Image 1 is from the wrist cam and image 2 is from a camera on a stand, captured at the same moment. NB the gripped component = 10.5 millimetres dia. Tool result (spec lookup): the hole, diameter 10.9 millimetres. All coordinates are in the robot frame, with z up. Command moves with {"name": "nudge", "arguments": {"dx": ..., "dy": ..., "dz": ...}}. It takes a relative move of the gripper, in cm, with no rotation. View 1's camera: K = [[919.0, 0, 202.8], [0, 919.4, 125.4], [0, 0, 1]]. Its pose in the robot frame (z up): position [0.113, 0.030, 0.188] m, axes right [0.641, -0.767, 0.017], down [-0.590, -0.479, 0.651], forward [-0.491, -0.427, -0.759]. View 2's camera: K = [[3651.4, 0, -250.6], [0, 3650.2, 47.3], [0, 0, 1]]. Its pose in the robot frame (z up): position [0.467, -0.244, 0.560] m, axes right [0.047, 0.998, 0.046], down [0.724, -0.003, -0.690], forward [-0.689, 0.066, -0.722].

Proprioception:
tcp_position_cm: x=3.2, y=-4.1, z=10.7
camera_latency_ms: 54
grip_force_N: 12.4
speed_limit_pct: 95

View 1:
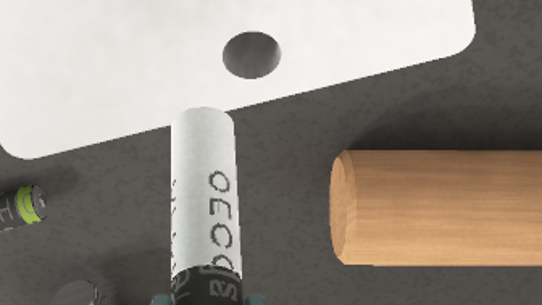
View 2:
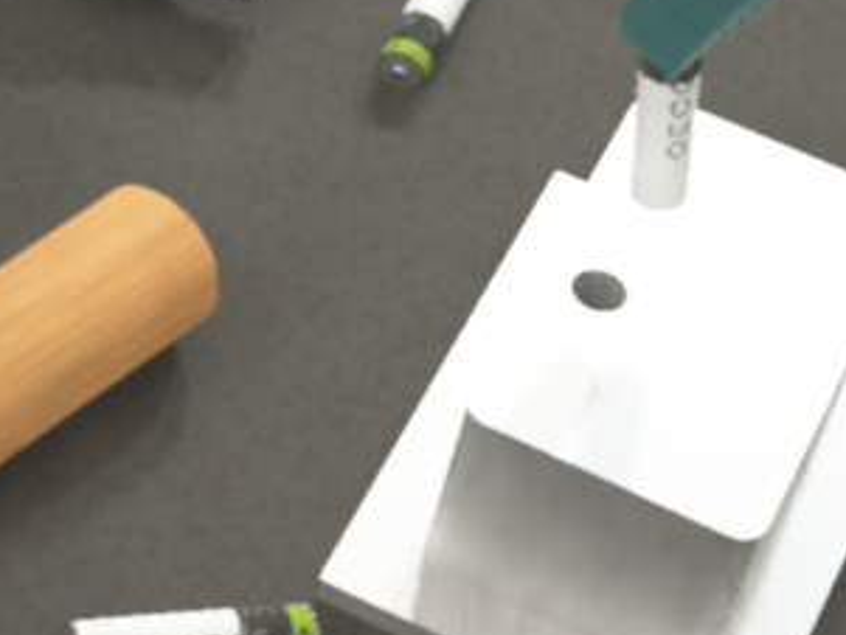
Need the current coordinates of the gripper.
x=3.2, y=-4.1, z=10.7
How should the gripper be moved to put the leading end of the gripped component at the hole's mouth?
{"name": "nudge", "arguments": {"dx": 0.6, "dy": -0.8, "dz": -2.0}}
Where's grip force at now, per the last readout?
12.4 N
